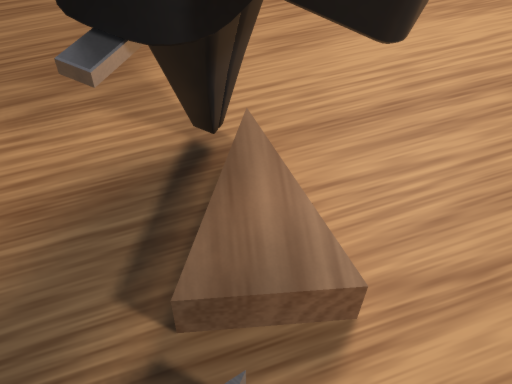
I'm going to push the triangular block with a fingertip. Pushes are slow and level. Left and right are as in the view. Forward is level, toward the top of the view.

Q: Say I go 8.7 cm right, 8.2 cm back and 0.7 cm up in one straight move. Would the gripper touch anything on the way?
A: Yes.
